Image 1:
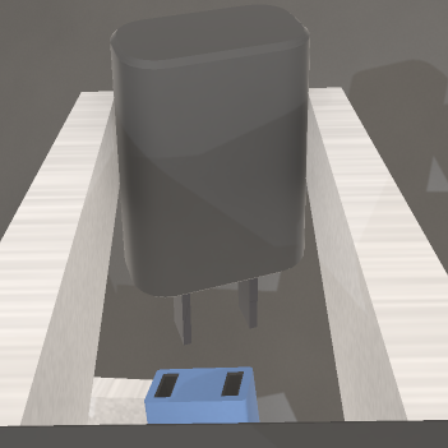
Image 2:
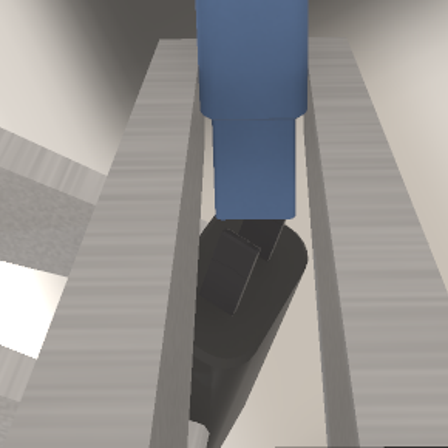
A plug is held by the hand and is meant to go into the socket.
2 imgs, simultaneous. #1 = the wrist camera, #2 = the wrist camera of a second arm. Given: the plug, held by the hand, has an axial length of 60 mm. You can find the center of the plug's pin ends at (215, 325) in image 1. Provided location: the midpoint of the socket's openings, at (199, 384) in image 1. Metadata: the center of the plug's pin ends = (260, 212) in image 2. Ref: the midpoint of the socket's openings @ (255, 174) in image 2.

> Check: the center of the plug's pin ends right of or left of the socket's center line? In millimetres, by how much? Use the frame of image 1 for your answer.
4.5 mm right

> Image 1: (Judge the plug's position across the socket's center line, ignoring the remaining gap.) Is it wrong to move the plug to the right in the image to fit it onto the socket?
Yes

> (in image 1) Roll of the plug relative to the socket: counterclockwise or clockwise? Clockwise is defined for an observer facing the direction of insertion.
counterclockwise

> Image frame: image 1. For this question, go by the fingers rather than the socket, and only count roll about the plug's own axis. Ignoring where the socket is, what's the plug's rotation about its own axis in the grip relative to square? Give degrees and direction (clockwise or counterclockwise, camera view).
18° counterclockwise

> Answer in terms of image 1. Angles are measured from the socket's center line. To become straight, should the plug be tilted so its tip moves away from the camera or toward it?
It should be tilted so its tip moves toward the camera.

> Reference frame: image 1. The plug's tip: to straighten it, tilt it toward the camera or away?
Toward, by 17°.

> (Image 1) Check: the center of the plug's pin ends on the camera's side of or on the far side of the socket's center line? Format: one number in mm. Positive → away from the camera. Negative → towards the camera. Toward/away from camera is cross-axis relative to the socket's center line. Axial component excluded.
-0.5

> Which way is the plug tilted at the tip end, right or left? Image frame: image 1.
Left
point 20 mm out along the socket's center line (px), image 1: (185, 282)
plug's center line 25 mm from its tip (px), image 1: (213, 213)
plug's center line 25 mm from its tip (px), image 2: (222, 308)
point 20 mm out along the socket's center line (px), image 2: (256, 277)
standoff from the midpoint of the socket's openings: 11.1 mm
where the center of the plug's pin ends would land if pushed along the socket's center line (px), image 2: (259, 155)
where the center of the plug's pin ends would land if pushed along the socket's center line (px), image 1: (223, 381)
